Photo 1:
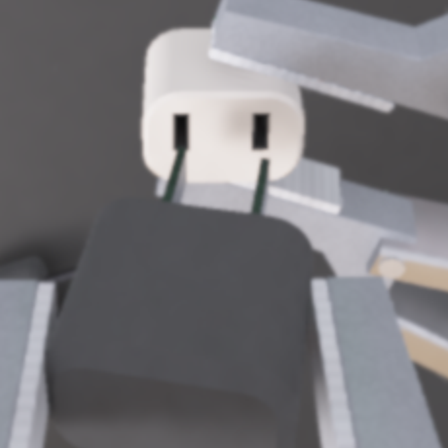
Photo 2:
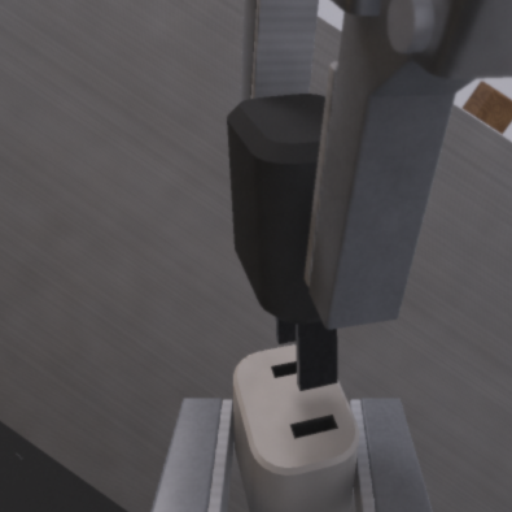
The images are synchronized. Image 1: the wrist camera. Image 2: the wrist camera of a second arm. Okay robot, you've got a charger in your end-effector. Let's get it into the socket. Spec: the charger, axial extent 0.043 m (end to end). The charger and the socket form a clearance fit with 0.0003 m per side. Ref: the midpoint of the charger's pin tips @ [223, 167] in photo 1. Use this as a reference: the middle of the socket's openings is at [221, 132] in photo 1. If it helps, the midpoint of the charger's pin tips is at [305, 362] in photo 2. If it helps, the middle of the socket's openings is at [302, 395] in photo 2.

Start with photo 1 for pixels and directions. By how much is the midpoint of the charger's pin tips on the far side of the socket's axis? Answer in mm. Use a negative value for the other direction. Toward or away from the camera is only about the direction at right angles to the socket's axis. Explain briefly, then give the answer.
Photo 1: tip at [223, 167], socket at [221, 132]
Photo 2: tip at [305, 362], socket at [302, 395]
Let g be the gap along the axis, d the offset away from photo 1's camera, and s the offset to the right in photo 1
s ≈ 0.1 mm
In photo 1 it looks 5.3 mm out along the axis: 0.64 g + 0.77 d = 5.3
In photo 2 it looks 5.3 mm out along the axis: 0.64 g - 0.3 d - 0.7 s = 5.3
Solving: g = 8.4 mm, d = -0.1 mm
Answer: -0.1
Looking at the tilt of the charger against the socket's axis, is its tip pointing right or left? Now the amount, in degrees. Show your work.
Tip at [223, 167]
30 mm back along its center line: [186, 328]
If it were straight, that would be at [232, 331]
The difference has a component of 46.4 px left
At about 8.0 px/mm, that's 46.4 / 8.0 = 5.8 mm
Its tail end leans asin(5.8 / 30) = 11° that way, so its tip points right
Answer: 11° right
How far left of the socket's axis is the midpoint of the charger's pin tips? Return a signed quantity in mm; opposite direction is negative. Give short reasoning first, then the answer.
Tip at [223, 167], socket at [221, 132]
Gap along the axis ≈ 8.4 mm
Pushed straight in, it lands at [221, 131]
Its miss has a component of 0.8 px right
Scale that way ≈ 6.24 px/mm
Offset = 0.8 / 6.24 = 0.1 mm
Answer: -0.1
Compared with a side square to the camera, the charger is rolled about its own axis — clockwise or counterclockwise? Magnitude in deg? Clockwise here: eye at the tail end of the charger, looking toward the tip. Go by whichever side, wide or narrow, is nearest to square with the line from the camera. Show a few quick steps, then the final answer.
Across its tip, its midline runs from [178, 161] to [270, 173]
Square to the camera, that would run from [178, 156] to [269, 178]
So it's rolled about 9° counterclockwise
Answer: 9° counterclockwise
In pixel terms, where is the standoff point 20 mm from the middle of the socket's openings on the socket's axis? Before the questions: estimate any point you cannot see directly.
[225, 223]
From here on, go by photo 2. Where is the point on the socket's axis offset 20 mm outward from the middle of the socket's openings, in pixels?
[307, 309]
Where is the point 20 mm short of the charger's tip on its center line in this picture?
[302, 255]
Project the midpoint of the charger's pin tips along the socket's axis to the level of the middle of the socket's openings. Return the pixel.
[303, 396]
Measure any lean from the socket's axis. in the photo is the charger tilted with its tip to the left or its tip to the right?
right
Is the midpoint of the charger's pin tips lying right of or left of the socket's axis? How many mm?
0.1 mm right
